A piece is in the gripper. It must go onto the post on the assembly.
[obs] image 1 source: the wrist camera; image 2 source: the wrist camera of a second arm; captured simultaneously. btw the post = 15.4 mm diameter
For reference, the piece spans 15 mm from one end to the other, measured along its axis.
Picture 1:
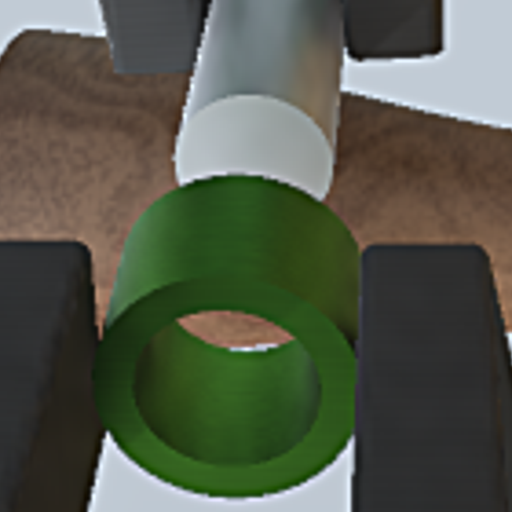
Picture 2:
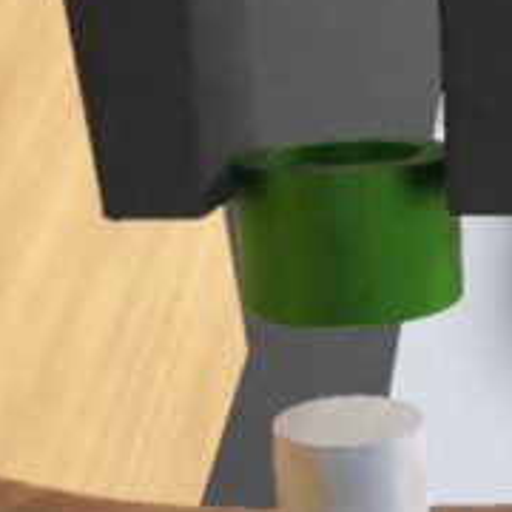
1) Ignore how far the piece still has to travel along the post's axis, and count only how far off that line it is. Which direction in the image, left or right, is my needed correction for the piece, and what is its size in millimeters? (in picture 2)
Left, 1.0 mm
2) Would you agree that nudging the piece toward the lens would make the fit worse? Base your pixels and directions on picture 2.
No
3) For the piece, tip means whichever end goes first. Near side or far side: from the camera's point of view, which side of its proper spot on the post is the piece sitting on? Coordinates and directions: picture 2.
Far side
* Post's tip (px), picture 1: [253, 164]
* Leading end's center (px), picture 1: [243, 278]
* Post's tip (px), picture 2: [349, 420]
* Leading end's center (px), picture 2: [353, 298]
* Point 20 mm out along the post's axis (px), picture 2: [341, 225]
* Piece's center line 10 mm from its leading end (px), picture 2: [348, 202]
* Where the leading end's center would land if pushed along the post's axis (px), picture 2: [358, 405]
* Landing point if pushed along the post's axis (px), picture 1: [255, 204]
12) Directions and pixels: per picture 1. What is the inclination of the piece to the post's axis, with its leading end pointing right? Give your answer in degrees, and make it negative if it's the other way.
-1
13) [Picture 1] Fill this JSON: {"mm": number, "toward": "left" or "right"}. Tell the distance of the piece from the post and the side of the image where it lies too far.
{"mm": 0.8, "toward": "right"}
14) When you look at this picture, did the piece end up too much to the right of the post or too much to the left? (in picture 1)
right
